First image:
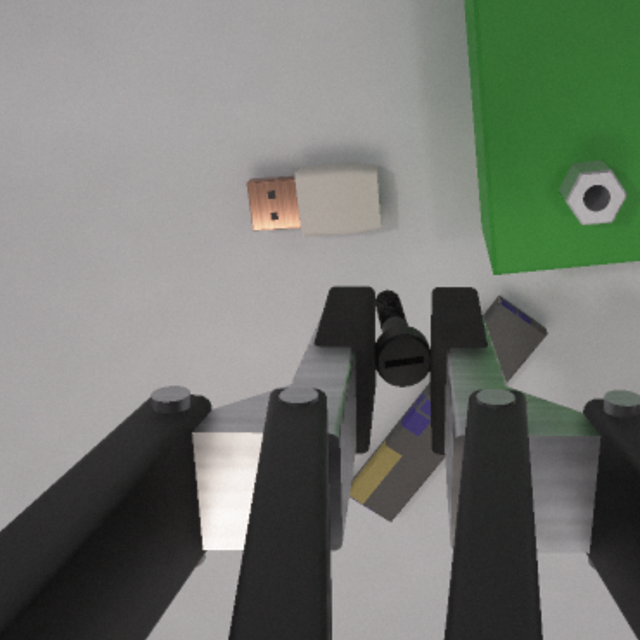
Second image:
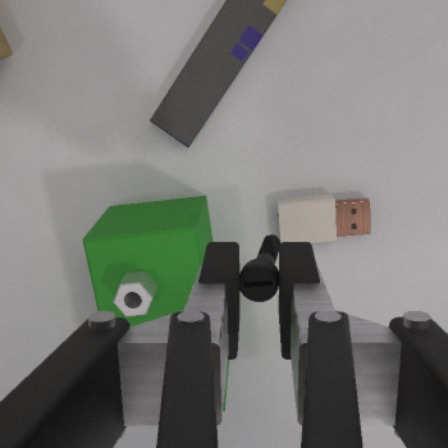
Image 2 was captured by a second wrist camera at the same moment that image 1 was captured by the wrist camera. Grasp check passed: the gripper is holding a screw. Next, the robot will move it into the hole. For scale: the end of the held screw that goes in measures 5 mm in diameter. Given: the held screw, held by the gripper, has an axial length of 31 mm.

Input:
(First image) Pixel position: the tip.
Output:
[387, 301]
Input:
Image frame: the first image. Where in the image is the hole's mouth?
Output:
[596, 198]
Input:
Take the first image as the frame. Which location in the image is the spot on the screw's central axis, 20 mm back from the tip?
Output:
[397, 338]
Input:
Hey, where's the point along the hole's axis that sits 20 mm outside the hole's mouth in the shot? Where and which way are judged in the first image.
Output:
[617, 224]
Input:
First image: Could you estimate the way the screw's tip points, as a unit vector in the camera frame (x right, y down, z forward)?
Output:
[-0.12, -0.38, 0.92]
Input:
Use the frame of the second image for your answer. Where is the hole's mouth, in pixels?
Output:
[132, 300]
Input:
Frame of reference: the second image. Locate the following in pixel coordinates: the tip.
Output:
[271, 242]
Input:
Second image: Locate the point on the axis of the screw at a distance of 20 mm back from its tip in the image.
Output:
[263, 267]
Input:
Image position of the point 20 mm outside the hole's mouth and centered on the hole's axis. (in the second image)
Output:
[119, 329]
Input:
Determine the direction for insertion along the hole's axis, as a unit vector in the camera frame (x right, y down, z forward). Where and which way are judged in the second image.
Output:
[0.00, -0.35, 0.94]
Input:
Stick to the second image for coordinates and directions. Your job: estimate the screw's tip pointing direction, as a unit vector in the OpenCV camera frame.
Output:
[0.12, -0.36, 0.93]
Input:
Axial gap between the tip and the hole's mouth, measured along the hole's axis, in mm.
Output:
6.0 mm
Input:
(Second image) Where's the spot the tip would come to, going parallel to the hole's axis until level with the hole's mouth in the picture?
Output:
[271, 236]
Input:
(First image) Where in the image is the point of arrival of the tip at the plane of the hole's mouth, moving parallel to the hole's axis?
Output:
[388, 291]
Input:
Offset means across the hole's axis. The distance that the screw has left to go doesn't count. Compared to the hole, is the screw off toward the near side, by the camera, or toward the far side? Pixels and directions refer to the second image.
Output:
Toward the near side, 28.7 mm.
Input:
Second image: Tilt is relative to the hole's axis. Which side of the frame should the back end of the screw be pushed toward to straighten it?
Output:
Right
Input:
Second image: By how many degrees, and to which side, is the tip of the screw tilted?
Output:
7° to the right
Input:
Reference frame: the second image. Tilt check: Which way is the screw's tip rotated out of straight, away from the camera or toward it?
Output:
The tip is rotated 2° toward the camera.
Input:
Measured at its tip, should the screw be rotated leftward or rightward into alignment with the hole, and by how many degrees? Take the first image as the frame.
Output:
Rightward, 7°
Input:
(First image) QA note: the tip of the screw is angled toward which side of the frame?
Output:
Left
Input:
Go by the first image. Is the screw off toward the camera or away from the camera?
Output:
away from the camera
